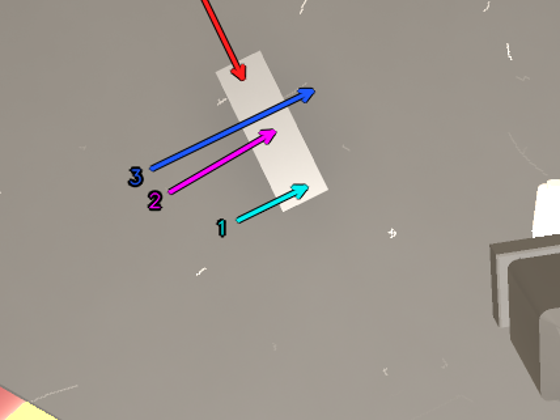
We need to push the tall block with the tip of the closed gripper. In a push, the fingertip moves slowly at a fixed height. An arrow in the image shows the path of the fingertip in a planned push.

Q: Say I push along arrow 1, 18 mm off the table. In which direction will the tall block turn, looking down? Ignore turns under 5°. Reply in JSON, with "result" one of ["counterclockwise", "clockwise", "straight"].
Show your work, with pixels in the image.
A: The push goes from [238, 220] to [305, 187].
In the image, it goes mostly right.
The center of mass is at [272, 134].
The push's line passes below the center of mass.
Pushing right, below the center of mass, turns it counterclockwise.
Answer: {"result": "counterclockwise"}
